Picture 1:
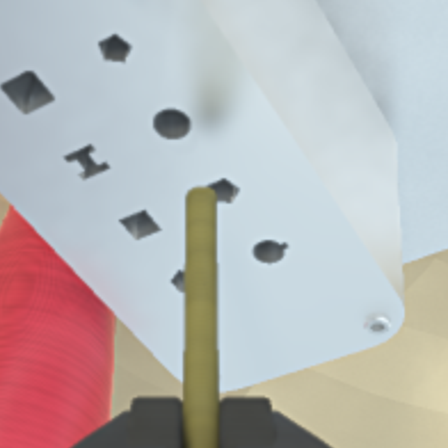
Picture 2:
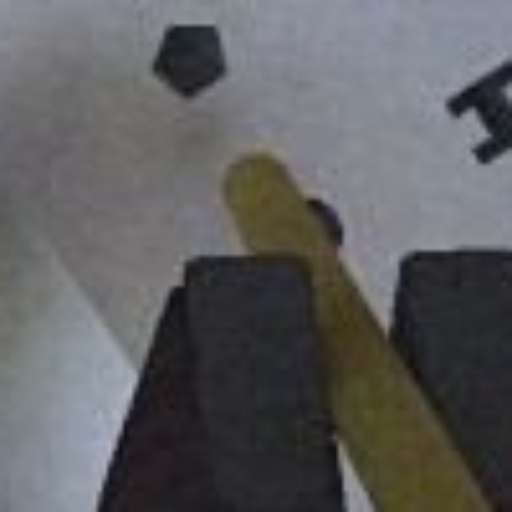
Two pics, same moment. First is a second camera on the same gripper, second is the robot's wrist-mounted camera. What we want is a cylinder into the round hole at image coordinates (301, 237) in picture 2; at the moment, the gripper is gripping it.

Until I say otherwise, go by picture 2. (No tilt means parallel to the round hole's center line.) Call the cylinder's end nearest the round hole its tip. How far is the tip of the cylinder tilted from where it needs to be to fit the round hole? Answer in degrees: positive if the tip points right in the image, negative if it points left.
+4°
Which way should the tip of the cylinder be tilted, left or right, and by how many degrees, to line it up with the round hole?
Left, 4 degrees
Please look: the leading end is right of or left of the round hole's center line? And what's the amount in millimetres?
Left, 5 mm
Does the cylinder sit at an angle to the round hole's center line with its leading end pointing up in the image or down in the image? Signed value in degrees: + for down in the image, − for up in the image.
-1
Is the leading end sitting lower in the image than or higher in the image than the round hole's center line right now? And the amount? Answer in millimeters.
Higher, 5 mm
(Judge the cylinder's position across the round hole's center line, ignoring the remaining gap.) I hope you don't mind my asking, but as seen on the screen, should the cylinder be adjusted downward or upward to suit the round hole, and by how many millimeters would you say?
Downward, 5 mm
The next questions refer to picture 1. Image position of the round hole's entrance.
(171, 124)
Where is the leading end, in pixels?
(201, 197)
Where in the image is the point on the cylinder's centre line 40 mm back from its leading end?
(201, 432)
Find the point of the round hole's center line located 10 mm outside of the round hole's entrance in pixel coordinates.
(165, 172)
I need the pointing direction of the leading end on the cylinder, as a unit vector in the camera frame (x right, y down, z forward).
[0.00, -0.77, 0.64]
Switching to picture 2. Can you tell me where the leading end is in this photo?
(256, 188)
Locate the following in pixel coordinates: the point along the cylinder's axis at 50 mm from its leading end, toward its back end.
(391, 435)
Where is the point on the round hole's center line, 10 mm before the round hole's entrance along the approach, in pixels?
(336, 275)
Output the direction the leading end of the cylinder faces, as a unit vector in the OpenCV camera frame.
[0.01, -0.28, 0.96]
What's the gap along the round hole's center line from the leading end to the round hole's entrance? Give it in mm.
9 mm
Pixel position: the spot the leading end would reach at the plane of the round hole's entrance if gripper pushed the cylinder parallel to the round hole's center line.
(229, 158)
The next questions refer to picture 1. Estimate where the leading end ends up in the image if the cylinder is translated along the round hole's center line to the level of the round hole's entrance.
(205, 156)
